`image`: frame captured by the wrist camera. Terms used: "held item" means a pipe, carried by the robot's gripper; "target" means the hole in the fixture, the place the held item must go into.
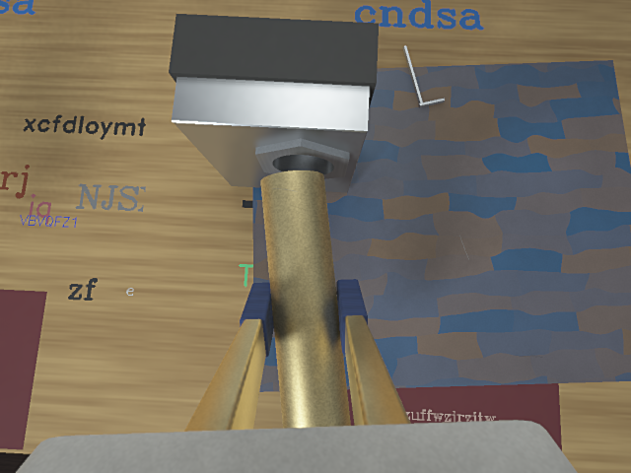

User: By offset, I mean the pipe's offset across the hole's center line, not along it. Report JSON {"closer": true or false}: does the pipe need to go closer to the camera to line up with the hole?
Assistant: {"closer": false}
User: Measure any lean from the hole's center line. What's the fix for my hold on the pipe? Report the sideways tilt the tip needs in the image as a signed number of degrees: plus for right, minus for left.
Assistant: 10°
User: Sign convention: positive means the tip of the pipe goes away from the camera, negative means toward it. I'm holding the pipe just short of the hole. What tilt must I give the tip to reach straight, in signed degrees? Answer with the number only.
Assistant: 2
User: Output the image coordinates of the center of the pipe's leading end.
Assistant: (292, 179)
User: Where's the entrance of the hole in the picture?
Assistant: (303, 166)
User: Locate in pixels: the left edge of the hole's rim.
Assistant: (272, 163)
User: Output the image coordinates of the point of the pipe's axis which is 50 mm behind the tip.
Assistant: (303, 287)
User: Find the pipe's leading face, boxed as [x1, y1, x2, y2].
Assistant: [260, 170, 323, 187]
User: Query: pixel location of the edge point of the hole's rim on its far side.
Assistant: (302, 175)
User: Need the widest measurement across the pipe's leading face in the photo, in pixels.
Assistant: 63 px
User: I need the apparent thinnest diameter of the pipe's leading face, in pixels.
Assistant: 16 px
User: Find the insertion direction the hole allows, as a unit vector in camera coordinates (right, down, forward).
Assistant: [0.06, -0.99, 0.13]
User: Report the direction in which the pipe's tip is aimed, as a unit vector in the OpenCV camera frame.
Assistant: [-0.10, -0.99, 0.08]
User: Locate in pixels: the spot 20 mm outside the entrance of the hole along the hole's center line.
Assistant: (300, 205)
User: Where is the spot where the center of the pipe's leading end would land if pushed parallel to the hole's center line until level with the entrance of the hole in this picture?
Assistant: (294, 158)
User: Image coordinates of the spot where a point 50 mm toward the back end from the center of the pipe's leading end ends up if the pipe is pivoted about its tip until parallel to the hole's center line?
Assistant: (284, 288)
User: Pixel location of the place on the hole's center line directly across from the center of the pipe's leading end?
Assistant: (302, 186)
